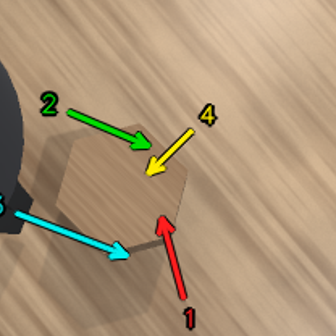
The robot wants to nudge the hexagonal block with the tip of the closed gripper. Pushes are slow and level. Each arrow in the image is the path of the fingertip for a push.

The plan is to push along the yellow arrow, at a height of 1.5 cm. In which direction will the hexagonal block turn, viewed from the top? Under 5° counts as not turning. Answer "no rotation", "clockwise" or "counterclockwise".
no rotation
